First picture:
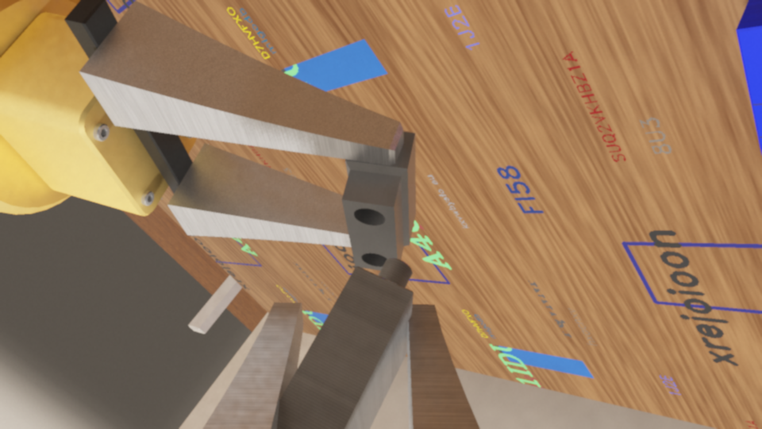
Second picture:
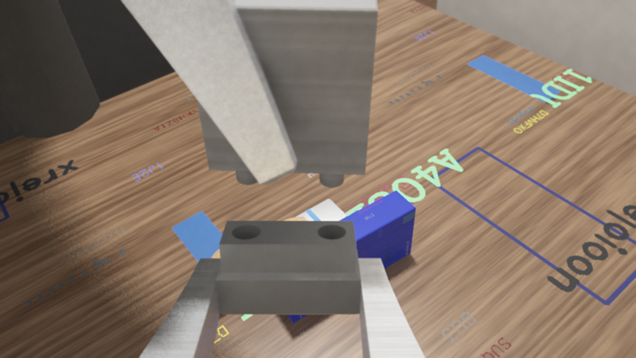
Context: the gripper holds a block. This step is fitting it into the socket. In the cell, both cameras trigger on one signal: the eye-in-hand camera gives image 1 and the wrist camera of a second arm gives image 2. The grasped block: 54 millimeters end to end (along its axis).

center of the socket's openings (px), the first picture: (372,239)
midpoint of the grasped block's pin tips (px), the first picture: (399,284)
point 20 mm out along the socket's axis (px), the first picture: (356,307)
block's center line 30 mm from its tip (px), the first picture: (345,388)
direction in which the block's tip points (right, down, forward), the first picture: [0.45, -0.78, 0.44]
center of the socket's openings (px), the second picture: (289,232)
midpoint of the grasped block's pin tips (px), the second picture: (290,179)
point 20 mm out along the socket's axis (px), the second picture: (287,167)
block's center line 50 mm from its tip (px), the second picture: (282,12)
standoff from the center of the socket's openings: 12 mm
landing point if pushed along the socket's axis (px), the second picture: (291,215)
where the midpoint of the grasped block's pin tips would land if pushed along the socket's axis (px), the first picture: (407,245)
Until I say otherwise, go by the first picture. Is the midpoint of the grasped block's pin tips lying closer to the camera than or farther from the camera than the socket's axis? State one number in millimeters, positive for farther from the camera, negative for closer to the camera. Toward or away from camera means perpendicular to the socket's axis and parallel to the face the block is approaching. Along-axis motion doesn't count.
-1
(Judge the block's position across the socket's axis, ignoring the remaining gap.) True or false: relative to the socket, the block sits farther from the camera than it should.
False
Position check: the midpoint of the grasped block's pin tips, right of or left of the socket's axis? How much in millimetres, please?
right, 10 mm
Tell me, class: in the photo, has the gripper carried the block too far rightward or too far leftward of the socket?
It has carried it too far rightward.
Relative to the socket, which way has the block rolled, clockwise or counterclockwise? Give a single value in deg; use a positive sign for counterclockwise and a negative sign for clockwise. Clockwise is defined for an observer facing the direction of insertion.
-3
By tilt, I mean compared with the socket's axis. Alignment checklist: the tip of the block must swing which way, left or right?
left
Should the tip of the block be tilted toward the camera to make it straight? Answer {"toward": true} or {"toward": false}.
{"toward": false}
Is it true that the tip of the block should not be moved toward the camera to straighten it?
Yes
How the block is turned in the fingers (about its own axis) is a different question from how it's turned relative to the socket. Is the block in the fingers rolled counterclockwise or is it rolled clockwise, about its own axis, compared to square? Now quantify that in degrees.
0°
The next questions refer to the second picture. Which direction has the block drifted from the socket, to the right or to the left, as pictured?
It has drifted to the right.
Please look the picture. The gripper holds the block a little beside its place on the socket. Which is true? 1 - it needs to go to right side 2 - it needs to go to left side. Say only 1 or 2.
2
